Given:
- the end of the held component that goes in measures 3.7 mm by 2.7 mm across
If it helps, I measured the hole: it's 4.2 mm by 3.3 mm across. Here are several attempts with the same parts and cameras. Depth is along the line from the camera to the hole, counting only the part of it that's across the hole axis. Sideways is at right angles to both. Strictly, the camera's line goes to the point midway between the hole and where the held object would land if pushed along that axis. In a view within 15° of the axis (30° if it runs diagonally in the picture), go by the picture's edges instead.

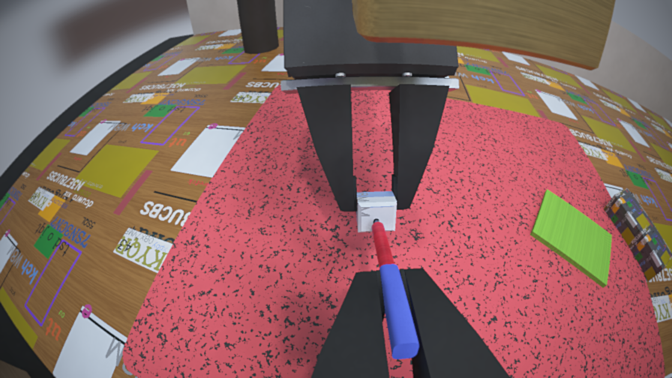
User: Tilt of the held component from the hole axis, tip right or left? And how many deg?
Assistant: 0°

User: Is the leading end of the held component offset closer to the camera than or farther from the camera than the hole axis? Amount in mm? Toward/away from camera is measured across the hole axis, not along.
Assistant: 0.1 mm farther

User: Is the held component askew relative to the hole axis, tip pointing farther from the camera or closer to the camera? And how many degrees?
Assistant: 0°

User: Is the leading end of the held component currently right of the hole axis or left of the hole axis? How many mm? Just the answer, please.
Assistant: 0.0 mm

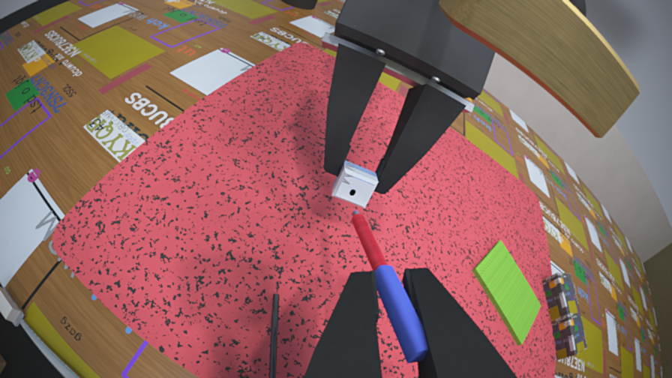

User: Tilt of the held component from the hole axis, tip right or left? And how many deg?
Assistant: 13° left

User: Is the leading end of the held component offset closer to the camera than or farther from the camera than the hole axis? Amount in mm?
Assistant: 4.8 mm farther

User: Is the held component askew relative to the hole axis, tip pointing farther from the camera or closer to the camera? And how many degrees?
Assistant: 7° closer

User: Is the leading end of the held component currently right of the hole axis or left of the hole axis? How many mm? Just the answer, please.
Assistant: 0.6 mm right

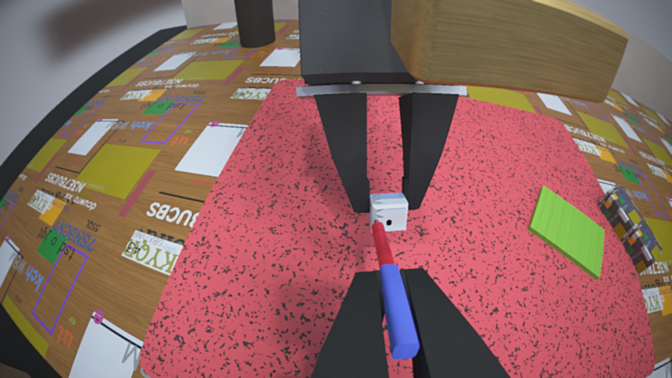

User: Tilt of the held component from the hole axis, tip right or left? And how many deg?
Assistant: 1° right

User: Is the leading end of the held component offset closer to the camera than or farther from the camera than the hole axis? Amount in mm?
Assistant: 7.4 mm closer

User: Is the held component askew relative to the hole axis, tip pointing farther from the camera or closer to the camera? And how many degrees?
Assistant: 3° farther

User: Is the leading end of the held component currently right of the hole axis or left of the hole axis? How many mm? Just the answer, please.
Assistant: 6.4 mm left

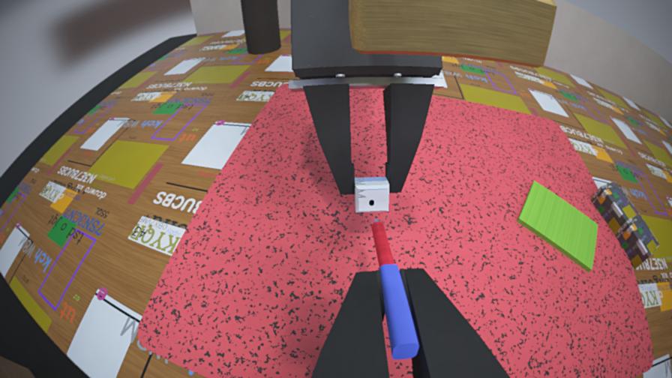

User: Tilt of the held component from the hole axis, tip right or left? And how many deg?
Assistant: 0°

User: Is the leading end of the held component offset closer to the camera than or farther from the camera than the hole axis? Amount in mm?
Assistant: 0.0 mm

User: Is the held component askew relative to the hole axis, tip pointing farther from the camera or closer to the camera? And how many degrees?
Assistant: 0°

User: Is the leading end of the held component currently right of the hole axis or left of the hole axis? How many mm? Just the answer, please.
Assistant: 0.0 mm

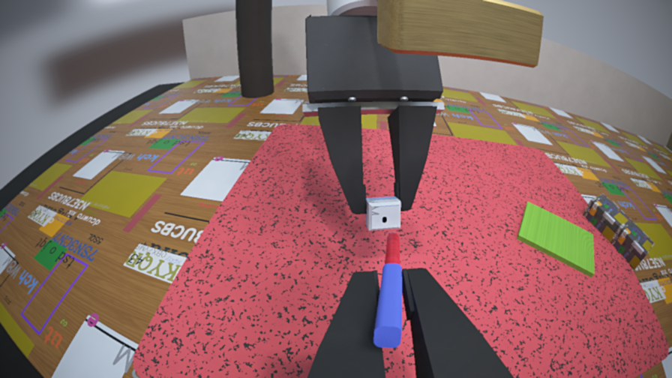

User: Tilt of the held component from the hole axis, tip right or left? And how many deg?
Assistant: 15° right

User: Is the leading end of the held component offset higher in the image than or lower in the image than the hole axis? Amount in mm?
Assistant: 0.8 mm lower

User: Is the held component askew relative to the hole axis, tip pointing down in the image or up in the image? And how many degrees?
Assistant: 1° up

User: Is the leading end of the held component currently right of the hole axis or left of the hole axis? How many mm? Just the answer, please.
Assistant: 0.6 mm left

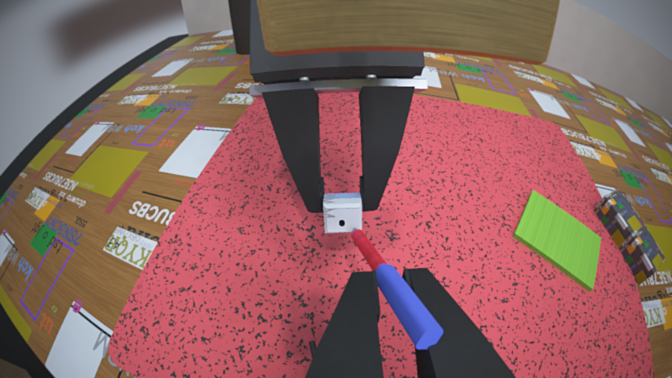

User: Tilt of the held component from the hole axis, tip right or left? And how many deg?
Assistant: 14° left

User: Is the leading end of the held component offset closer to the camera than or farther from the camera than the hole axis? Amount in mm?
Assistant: 2.8 mm farther

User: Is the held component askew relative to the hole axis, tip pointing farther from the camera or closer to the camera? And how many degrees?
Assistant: 5° farther

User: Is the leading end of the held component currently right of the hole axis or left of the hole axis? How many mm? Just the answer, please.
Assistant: 6.5 mm right

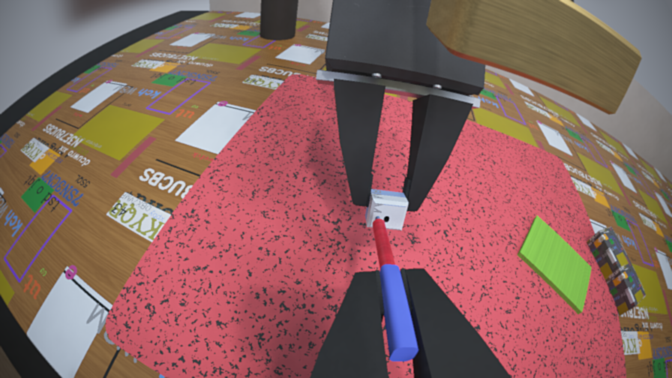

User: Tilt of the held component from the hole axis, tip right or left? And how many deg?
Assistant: 1° right

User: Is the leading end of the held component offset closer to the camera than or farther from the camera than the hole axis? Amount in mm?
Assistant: 5.7 mm closer

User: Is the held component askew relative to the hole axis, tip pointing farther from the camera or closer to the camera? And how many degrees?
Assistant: 2° closer

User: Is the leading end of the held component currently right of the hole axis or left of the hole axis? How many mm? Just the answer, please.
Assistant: 4.7 mm left

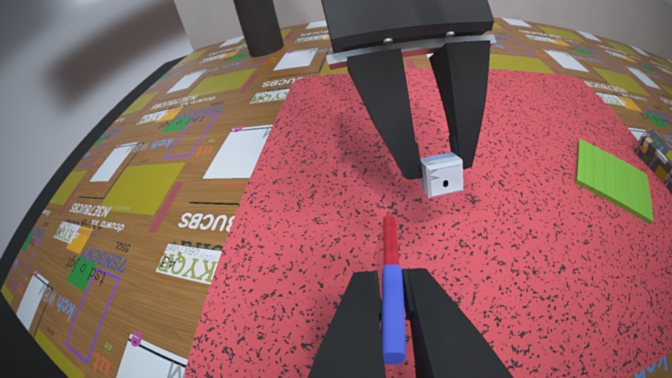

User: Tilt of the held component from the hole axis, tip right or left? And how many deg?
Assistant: 7° right

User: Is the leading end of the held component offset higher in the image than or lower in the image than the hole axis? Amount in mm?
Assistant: 17.4 mm lower

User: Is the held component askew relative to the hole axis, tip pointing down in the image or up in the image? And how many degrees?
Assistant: 6° up

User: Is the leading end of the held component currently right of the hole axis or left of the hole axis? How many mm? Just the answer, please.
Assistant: 29.4 mm left
